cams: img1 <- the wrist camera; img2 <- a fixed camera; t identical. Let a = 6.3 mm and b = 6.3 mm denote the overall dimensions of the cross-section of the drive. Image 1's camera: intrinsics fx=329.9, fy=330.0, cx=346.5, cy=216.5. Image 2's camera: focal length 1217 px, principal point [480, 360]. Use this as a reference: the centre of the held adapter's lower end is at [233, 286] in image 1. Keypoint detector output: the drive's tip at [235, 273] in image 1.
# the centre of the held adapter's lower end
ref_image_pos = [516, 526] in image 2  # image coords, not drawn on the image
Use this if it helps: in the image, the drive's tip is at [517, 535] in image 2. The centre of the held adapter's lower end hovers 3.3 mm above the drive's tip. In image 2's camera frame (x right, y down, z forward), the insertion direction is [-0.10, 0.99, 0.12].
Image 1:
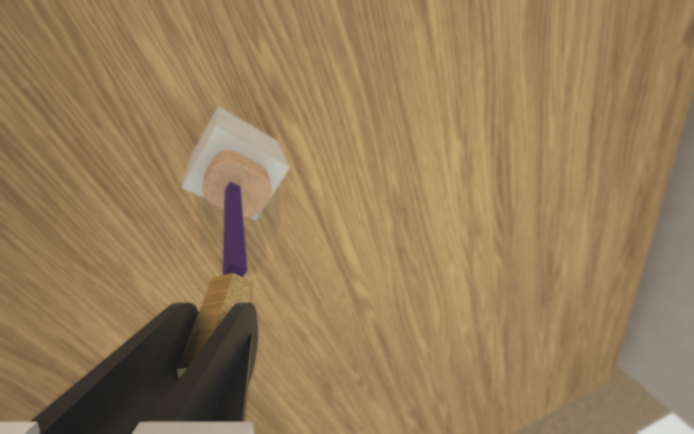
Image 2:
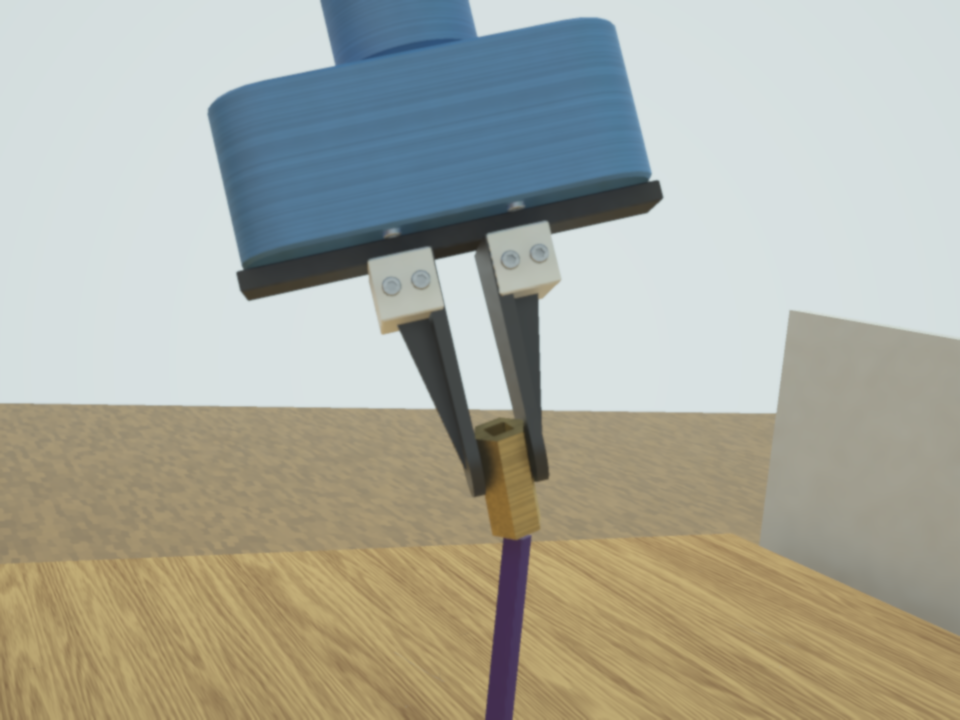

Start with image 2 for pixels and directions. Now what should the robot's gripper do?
Tilt the held adapter's back end 14° right and 15° to the far side, pivoting on its leading end. Roll it 35° counterclockwise, as seen from its back end. Move the held adapter 3 mm to the far side. Then push it straight on.

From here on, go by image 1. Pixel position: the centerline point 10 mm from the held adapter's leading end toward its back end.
[225, 312]

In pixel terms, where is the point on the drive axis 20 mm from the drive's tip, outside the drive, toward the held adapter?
[236, 314]

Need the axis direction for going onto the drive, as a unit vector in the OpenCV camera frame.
[-0.30, -0.47, 0.83]

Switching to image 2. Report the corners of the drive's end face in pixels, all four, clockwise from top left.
[502, 535], [512, 530], [532, 535], [522, 539]

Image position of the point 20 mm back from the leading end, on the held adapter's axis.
[505, 463]

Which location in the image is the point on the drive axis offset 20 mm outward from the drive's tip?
[524, 466]

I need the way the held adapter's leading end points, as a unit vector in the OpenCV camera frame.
[0.17, 0.92, 0.36]

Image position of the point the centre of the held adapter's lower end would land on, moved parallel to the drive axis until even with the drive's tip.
[515, 537]

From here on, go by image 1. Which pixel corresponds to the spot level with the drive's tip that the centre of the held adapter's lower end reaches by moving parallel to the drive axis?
[233, 280]
